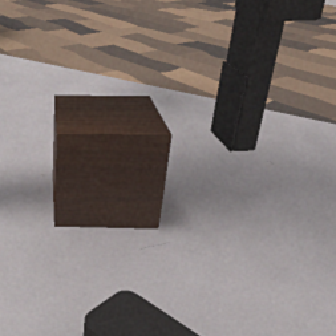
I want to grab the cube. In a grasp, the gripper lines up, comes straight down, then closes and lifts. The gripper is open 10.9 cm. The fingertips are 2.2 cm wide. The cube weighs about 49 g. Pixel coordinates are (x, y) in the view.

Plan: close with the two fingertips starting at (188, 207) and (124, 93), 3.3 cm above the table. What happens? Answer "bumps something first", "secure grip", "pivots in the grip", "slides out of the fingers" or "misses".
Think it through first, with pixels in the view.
Way in: clear.
The fingers overlap it by 1.0 cm from their tips.
Width at the pads: 4.3 cm
Once gripped, the pads press on it head-on.
Weight: about 49 g
Center of mass: (103, 158), 1.7 cm horizontally from the middle of where it's gripped
The pads can hold that.
Answer: secure grip
